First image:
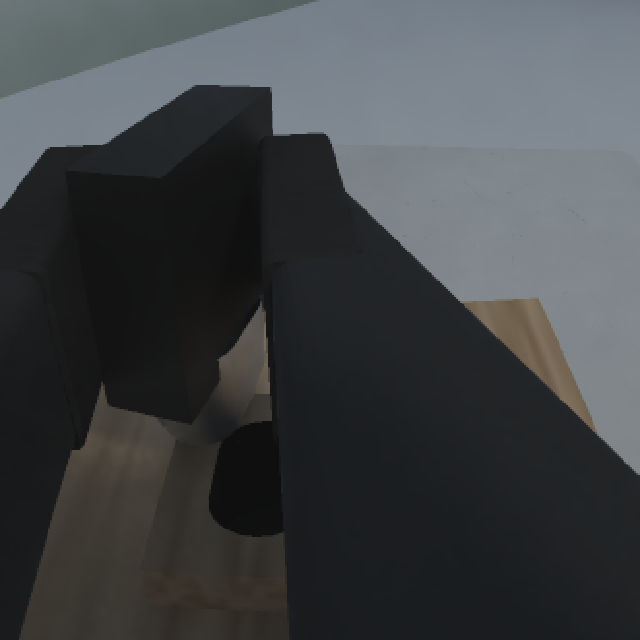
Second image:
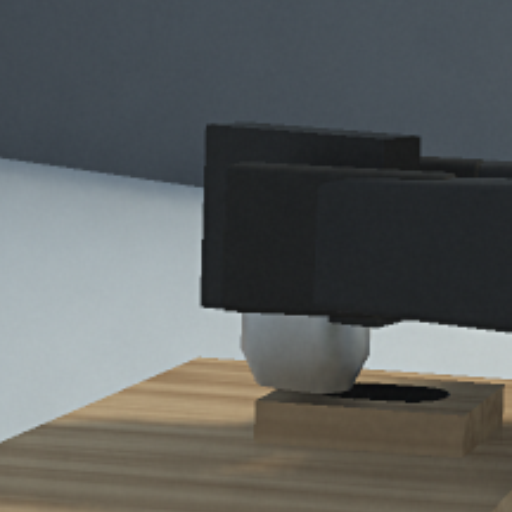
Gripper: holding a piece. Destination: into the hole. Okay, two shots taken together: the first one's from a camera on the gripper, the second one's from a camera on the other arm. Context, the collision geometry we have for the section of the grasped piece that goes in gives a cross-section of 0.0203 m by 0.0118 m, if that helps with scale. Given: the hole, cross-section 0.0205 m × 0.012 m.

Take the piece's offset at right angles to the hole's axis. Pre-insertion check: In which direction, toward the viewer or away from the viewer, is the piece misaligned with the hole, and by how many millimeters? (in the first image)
Away from the viewer, 11.4 mm

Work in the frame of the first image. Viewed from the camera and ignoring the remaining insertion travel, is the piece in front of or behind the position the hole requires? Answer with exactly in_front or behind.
behind

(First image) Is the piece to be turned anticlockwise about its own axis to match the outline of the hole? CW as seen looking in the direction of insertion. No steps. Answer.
Yes

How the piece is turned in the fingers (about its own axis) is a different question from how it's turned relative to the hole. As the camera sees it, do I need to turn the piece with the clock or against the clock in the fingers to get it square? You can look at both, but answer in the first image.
against

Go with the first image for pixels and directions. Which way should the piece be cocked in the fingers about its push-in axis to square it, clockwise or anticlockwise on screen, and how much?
anticlockwise, 20°

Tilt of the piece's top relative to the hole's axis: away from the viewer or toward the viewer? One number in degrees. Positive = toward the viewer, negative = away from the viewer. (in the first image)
0

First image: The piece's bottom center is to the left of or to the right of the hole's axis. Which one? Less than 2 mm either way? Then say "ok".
Left

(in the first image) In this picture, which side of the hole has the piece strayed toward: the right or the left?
It has strayed toward the left.
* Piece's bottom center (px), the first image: [211, 408]
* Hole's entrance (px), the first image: [263, 474]
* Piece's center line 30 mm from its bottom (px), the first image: [188, 199]
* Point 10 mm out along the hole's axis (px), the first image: [258, 412]
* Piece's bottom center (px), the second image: [304, 384]
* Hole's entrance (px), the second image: [384, 392]
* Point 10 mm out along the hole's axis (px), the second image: [387, 329]
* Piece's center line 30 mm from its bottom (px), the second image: [311, 189]
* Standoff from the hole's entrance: 2.0 mm
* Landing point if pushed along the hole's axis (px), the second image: [303, 397]
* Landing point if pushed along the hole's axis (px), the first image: [213, 419]

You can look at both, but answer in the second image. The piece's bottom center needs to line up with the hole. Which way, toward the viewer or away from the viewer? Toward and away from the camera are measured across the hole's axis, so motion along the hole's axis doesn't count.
Away

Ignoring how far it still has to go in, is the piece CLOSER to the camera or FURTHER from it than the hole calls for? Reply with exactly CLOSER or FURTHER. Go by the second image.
CLOSER
